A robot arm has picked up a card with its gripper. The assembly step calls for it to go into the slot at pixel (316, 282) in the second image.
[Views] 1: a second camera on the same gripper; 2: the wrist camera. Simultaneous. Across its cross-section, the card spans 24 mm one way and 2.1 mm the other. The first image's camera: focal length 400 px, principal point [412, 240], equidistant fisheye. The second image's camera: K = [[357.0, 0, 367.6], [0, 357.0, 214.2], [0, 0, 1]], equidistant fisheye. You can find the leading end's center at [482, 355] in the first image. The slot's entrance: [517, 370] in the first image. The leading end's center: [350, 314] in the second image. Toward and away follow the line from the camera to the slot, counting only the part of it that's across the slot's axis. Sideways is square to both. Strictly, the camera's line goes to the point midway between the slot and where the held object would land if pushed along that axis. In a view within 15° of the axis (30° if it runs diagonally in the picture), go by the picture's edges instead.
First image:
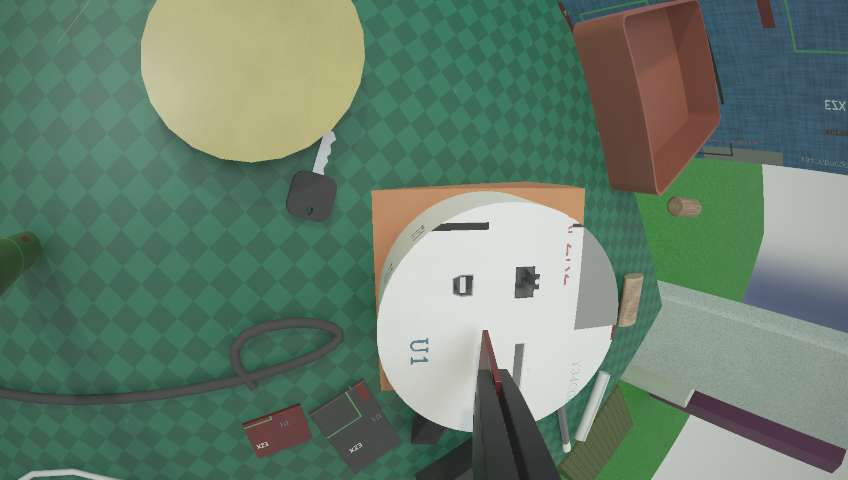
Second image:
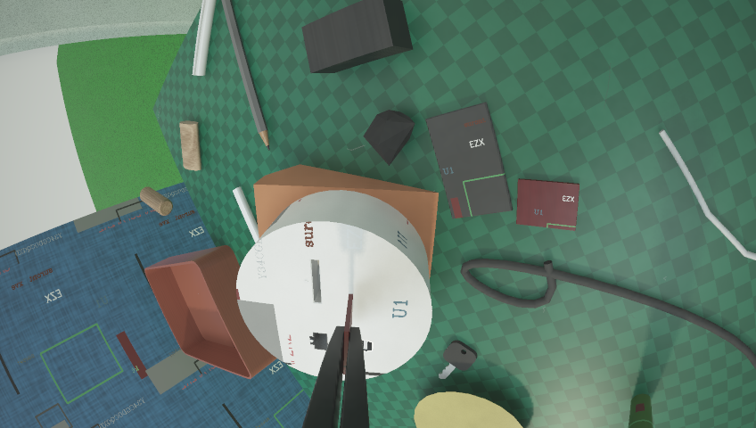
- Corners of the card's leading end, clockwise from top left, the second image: [348, 293], [353, 293], [351, 333], [347, 333]

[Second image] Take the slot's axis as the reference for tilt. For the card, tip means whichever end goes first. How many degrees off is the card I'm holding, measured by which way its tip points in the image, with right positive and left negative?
-3°

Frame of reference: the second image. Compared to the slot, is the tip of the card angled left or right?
Left.

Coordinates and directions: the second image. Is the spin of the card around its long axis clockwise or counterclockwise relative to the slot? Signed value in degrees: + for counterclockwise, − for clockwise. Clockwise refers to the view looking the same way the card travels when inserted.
-2
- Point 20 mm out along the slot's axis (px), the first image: [532, 395]
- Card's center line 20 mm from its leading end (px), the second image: [347, 337]
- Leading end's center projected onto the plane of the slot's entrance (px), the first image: [478, 347]
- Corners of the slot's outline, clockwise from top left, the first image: [515, 344], [524, 343], [519, 394], [510, 395]
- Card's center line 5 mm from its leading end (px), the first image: [483, 362]
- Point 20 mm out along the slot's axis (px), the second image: [306, 306]

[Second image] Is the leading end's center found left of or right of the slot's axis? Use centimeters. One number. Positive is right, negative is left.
2.10

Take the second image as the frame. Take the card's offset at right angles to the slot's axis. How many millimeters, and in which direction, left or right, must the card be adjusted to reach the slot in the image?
21.0 mm, left

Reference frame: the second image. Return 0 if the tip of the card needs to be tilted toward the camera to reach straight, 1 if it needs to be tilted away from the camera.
0

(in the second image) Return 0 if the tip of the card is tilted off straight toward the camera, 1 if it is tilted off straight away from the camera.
1
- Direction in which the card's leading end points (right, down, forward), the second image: [0.01, -0.28, 0.96]
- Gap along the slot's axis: 0.69 cm
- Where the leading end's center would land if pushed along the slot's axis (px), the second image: [352, 306]

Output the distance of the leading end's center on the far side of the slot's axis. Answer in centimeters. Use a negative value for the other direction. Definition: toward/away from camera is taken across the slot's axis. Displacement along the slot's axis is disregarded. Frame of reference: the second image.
0.76

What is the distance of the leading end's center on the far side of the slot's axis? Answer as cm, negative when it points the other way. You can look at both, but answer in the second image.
0.76

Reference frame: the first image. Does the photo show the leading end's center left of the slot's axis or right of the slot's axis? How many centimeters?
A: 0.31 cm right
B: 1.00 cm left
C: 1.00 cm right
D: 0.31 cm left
B

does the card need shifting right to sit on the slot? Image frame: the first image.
yes

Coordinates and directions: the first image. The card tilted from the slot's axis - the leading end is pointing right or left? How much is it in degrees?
7° right

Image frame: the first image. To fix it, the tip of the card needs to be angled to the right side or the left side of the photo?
It needs to be angled to the left side.
